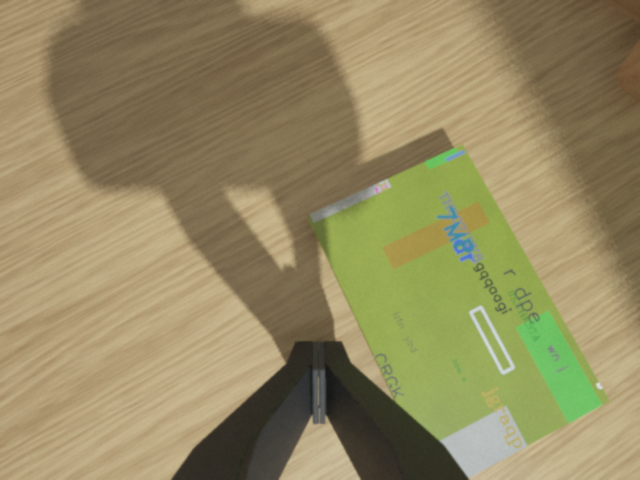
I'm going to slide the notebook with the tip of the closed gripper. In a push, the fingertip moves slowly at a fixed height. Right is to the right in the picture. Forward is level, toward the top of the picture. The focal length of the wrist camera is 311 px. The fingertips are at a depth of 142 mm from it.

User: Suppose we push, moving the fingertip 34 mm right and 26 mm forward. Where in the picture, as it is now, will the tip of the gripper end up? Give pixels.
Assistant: (391, 306)

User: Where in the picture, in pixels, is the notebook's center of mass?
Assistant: (447, 303)

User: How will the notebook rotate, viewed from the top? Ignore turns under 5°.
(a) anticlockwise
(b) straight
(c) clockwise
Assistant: c

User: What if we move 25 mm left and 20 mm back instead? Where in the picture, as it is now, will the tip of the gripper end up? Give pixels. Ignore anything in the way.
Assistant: (262, 410)
